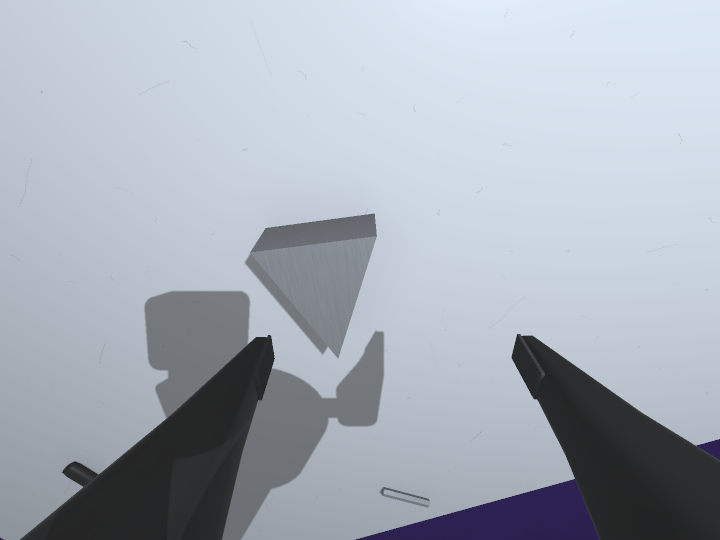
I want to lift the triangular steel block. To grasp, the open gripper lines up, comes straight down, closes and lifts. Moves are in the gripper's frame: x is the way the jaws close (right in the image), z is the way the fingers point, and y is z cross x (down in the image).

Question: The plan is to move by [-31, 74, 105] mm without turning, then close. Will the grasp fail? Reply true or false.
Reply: true

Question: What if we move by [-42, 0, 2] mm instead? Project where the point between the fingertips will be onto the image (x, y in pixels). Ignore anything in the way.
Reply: [267, 342]

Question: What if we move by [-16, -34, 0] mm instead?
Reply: [343, 254]
